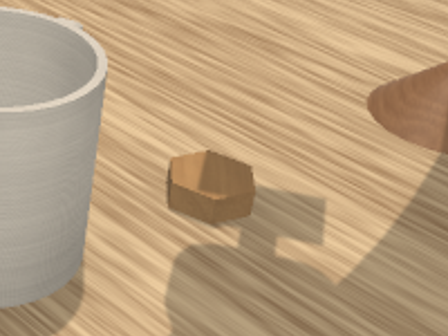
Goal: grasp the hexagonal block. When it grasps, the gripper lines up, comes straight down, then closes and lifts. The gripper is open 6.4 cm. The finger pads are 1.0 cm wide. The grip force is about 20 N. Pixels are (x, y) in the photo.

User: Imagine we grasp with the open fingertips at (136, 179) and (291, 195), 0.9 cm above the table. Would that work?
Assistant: Yes
